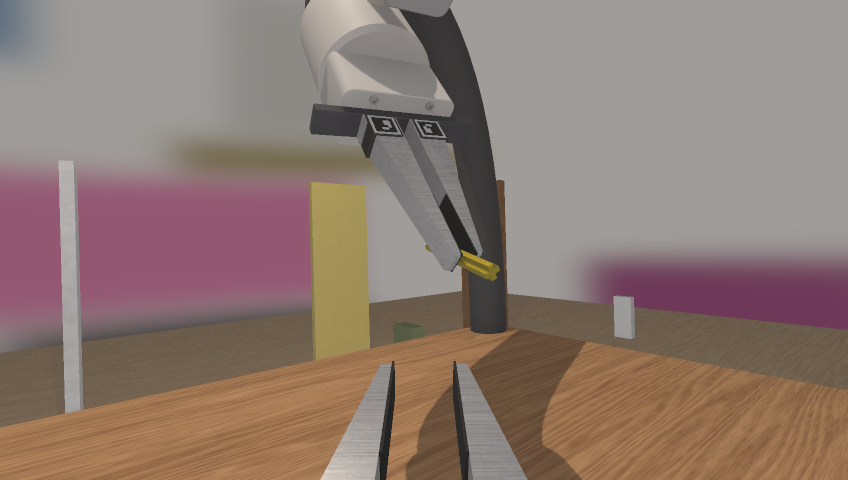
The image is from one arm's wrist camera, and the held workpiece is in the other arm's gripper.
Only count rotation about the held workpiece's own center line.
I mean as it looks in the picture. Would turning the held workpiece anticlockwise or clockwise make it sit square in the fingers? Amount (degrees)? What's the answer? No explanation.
25 deg clockwise
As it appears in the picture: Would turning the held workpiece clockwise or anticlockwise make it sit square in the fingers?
Clockwise
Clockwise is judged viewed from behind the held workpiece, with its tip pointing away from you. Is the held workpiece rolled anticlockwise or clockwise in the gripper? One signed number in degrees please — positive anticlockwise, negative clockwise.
-25
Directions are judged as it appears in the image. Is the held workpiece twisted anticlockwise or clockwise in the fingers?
Anticlockwise
